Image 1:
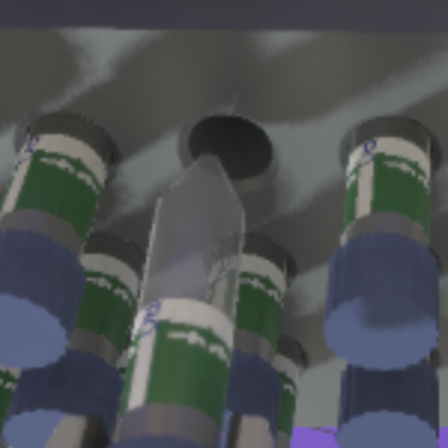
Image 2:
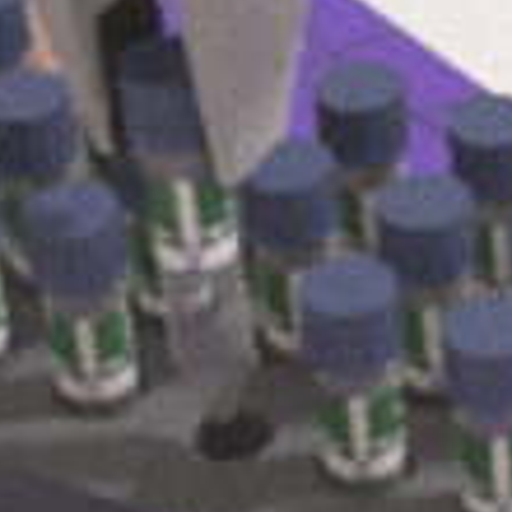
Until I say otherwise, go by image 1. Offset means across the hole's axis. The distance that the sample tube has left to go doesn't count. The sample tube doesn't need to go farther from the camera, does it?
Yes, it does.
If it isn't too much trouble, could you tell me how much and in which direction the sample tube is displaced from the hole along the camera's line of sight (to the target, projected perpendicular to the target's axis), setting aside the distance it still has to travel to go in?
3.4 mm toward the camera
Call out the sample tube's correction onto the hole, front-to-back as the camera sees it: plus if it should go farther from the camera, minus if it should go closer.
+3.4 mm
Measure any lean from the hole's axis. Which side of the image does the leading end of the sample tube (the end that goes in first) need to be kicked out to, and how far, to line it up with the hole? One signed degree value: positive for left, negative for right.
-2.4°
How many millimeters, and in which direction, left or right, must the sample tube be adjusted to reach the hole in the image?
2.7 mm, right
